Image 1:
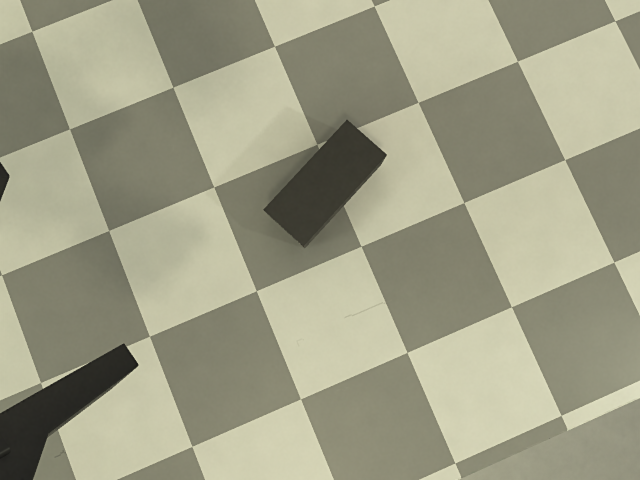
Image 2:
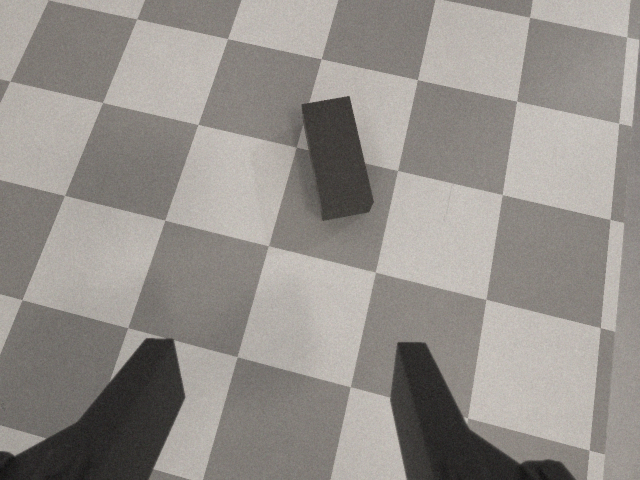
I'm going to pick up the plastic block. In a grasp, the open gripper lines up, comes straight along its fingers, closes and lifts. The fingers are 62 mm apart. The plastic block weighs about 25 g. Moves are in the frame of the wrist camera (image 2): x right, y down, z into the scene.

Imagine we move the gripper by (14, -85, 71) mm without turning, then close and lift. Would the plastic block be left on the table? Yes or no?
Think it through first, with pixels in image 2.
Open fingertips: (266, 144) and (392, 146)
Their height above the table: 21 mm
Way in: clear.
The fingers overlap it by 4 mm from their tips.
Width at the pads: 26 mm
Once gripped, the pads press on it about 10° from head-on.
Weight: about 25 g
Center of mass: (335, 159)
The pads can hold that.
Answer: No
